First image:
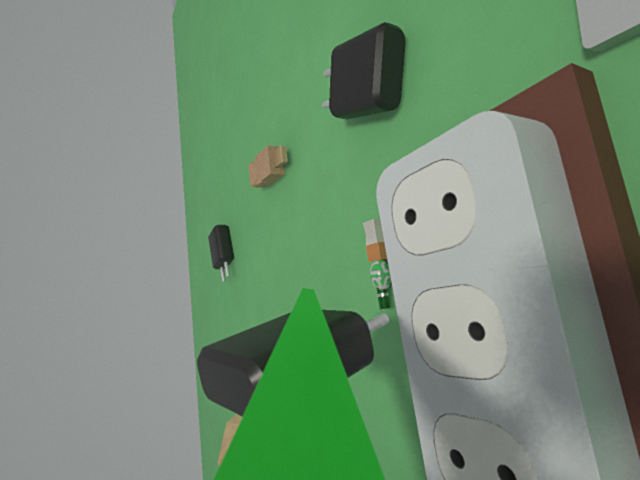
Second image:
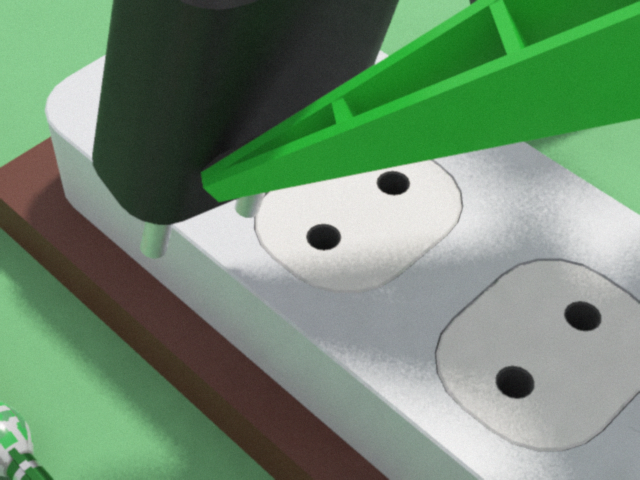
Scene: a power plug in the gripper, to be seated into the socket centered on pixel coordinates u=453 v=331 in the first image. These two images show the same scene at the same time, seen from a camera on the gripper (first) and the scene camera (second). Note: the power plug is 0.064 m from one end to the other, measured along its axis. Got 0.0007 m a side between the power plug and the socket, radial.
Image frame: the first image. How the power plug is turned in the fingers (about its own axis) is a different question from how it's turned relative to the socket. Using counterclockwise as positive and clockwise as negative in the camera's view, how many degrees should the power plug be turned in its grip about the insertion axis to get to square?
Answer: -28°

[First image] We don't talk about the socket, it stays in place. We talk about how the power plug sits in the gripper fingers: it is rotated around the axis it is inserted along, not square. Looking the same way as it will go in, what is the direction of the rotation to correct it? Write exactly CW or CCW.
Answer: CW

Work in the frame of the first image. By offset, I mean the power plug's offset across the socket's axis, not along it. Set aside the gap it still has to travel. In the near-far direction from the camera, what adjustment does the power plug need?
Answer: Move it nearer the camera.

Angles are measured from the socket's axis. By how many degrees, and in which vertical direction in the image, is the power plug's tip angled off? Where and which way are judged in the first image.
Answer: 11° up

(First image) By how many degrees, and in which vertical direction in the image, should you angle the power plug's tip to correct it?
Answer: 11° down

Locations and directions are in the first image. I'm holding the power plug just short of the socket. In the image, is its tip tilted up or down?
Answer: Up

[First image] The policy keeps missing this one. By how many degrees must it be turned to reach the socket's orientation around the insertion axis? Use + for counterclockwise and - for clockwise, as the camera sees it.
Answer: 8°

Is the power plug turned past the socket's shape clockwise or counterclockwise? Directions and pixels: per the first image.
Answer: clockwise

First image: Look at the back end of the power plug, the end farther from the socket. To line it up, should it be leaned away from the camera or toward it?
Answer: Away

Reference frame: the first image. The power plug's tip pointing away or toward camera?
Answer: away

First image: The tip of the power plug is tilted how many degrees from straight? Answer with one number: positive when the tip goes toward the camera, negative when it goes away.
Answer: -7°

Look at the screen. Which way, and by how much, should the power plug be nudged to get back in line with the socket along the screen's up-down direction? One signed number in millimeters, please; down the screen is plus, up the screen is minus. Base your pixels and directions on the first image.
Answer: +11.9 mm

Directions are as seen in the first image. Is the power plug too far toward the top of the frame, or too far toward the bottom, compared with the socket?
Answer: Too far toward the top
